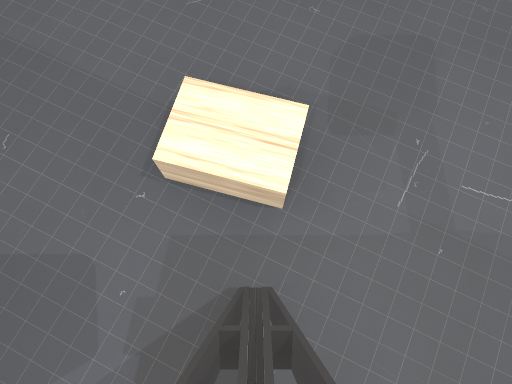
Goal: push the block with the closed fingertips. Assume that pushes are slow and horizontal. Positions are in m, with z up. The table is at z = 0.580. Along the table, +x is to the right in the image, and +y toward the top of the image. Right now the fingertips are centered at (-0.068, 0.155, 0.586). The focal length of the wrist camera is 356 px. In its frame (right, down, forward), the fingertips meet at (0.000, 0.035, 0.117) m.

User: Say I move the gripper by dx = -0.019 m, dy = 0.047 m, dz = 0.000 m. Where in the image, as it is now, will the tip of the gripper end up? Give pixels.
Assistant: (204, 165)

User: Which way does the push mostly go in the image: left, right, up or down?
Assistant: up

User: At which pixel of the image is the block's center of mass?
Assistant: (234, 143)

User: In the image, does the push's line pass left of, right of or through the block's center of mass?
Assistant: Left of it

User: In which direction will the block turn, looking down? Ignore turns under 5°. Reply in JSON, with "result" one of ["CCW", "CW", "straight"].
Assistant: {"result": "CW"}

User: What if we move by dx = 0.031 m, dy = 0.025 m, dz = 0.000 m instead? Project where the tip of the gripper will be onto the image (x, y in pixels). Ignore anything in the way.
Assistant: (343, 224)
